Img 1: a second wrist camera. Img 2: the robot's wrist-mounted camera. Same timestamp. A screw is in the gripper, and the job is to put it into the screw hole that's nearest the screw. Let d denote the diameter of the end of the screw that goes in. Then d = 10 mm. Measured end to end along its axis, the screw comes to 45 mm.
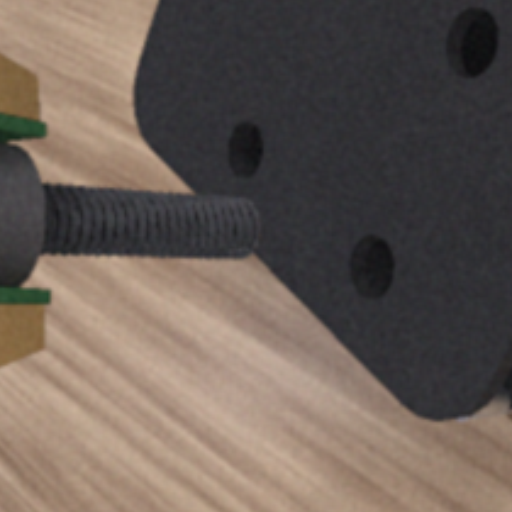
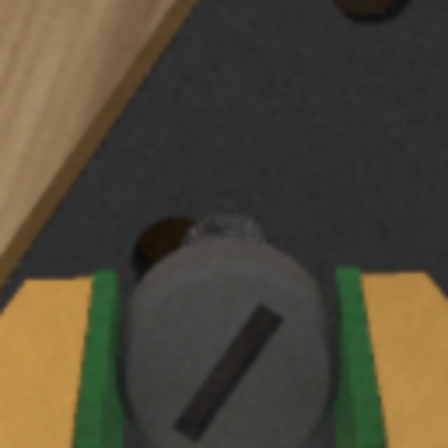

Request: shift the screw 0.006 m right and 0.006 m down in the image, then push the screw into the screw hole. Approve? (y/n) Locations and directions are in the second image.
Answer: No. That move goes the wrong way. Move the screw 0.006 m left and 0.006 m down in the image. Then slide it straight in.
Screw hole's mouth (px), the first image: (371, 267)
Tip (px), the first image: (243, 228)
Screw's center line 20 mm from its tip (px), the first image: (124, 223)
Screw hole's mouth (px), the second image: (177, 261)
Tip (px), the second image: (226, 255)
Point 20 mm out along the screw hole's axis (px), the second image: (172, 300)
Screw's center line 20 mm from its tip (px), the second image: (226, 299)
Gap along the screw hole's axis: 0.022 m
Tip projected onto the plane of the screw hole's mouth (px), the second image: (225, 216)
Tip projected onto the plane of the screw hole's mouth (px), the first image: (348, 234)
